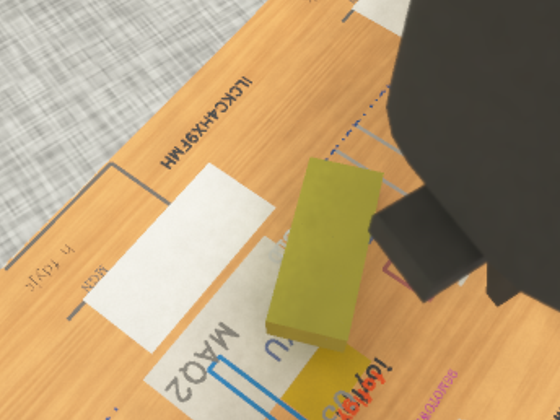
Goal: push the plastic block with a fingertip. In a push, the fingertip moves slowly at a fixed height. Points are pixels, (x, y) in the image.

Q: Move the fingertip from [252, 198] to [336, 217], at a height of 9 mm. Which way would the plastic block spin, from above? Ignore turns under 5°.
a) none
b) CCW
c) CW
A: c
